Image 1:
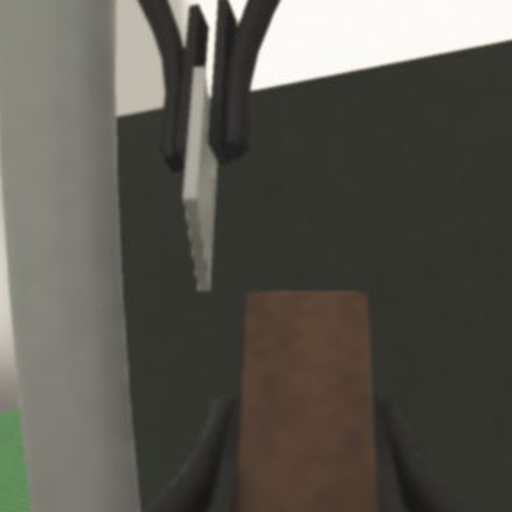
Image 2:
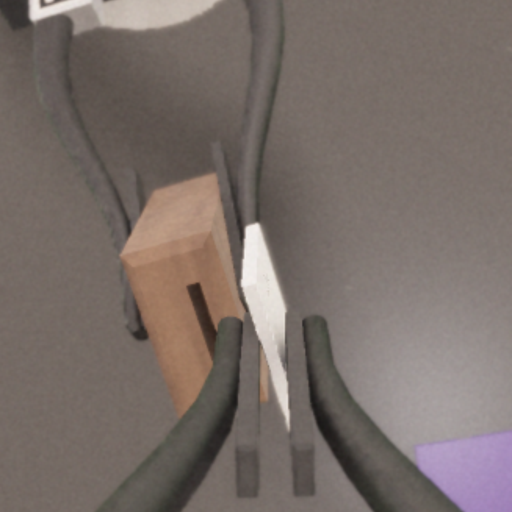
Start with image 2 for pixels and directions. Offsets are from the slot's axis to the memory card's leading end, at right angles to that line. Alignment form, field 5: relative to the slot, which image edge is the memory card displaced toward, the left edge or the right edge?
Right edge

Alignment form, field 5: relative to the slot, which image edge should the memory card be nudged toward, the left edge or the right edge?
Left edge

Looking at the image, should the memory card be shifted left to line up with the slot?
Yes

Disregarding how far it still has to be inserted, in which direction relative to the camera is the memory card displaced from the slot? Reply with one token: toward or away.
toward

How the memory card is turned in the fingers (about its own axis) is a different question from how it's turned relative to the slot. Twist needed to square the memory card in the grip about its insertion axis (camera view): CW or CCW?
CW

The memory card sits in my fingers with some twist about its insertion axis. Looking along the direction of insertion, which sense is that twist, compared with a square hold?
Counterclockwise

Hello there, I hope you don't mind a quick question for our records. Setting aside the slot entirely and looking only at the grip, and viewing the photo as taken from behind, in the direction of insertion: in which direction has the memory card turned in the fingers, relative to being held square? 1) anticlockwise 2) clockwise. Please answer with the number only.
1
